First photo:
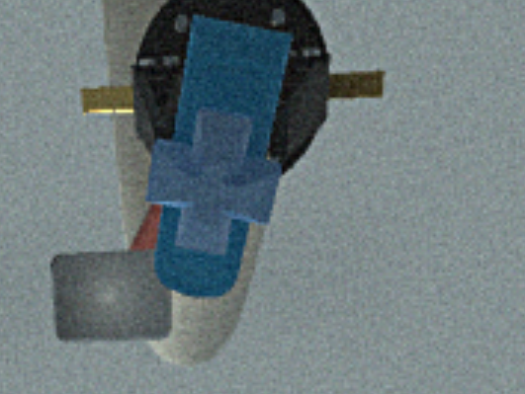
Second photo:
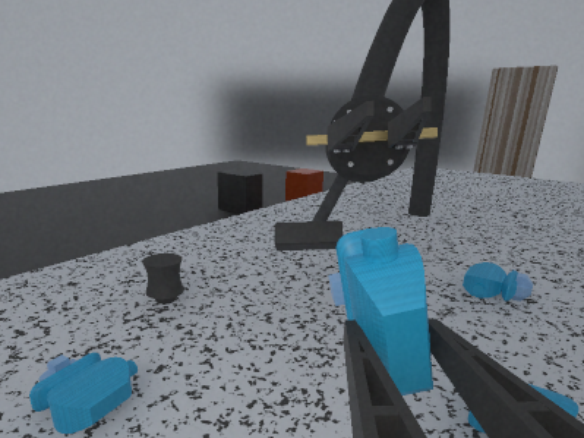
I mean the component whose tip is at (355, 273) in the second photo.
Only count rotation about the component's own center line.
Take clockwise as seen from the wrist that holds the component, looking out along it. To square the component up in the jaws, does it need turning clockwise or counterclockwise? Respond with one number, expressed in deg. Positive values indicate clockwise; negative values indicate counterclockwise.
+13
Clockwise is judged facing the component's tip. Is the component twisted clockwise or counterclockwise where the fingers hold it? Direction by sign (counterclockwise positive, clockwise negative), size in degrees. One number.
-13
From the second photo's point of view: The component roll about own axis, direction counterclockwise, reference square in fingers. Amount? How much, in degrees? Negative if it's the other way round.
+13
